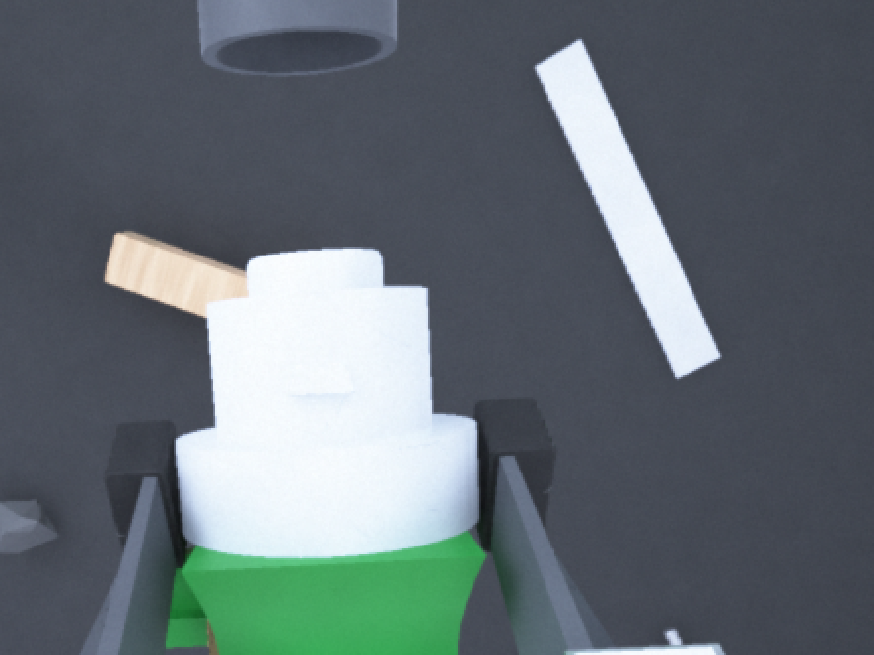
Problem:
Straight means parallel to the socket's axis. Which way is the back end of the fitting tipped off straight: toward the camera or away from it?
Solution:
The back end is tipped toward the camera.

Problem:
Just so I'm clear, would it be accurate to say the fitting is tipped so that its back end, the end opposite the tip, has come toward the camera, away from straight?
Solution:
Yes

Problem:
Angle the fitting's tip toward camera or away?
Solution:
toward

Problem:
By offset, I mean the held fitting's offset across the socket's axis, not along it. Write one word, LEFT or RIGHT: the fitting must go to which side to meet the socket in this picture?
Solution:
LEFT

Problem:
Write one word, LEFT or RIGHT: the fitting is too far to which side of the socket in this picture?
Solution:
RIGHT

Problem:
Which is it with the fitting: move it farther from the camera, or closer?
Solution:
Move it closer to the camera, 3.4 mm.
